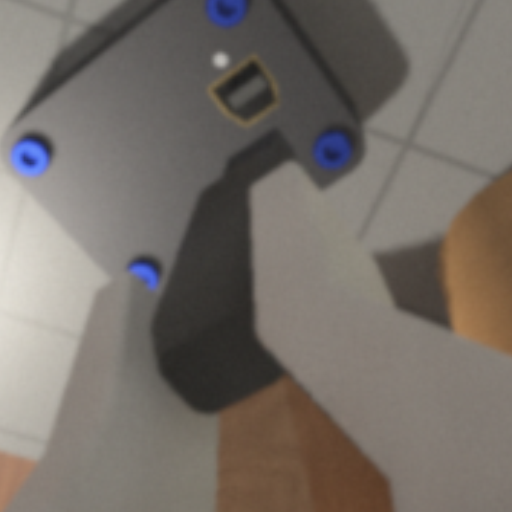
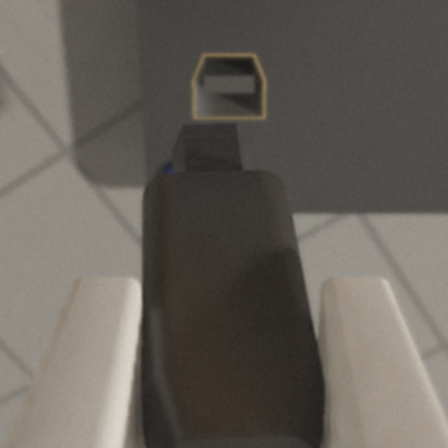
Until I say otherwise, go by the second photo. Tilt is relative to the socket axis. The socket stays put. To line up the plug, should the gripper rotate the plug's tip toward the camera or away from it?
Rotate the tip 3.3° away from the camera.
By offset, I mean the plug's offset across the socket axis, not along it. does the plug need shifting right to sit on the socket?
yes
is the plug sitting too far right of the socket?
no
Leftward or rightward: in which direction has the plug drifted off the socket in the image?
Leftward
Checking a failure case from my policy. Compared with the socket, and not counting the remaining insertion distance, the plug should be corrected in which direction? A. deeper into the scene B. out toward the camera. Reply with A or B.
A
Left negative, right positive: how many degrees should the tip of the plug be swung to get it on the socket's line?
3.6°
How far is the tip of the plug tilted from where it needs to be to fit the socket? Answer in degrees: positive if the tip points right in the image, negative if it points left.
-3.6°
